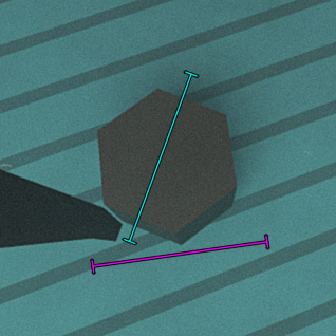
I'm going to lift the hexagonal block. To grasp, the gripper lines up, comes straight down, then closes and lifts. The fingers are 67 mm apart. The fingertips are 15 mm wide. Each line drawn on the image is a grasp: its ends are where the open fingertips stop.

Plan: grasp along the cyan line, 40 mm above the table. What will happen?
The fingers miss it, and close on air.
